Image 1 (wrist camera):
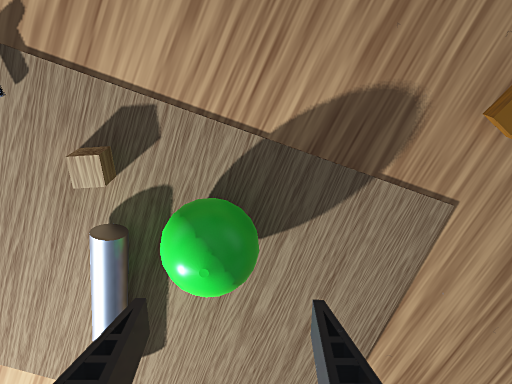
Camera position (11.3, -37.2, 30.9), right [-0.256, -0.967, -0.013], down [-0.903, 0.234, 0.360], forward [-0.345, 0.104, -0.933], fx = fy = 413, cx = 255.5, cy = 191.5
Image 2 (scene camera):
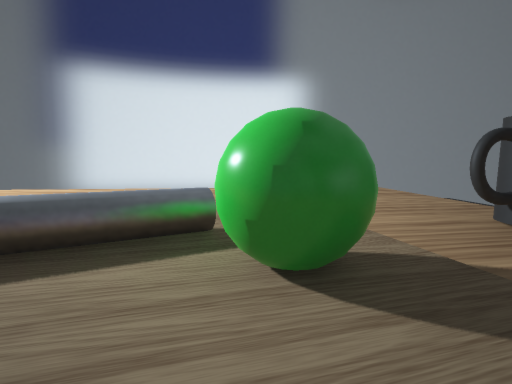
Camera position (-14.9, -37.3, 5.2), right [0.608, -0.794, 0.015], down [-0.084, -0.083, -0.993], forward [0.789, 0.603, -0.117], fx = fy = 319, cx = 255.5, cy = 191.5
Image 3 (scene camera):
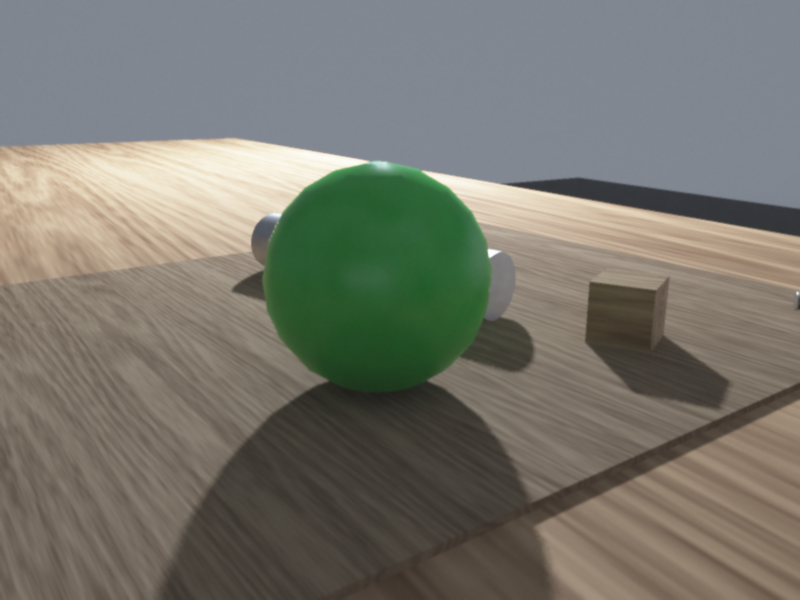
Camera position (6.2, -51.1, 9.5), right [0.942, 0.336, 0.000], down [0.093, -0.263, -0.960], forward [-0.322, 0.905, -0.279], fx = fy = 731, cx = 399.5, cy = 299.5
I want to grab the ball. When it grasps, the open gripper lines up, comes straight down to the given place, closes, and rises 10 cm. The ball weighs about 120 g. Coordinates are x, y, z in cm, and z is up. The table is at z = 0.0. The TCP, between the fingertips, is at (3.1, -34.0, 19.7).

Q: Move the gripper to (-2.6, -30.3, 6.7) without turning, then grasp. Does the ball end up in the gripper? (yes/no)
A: no

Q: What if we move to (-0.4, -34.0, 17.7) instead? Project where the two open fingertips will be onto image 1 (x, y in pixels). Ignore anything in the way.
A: (190, 354) and (324, 356)

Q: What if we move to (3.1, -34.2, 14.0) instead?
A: (183, 235) and (301, 236)

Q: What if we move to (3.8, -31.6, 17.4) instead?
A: (97, 276) and (238, 278)
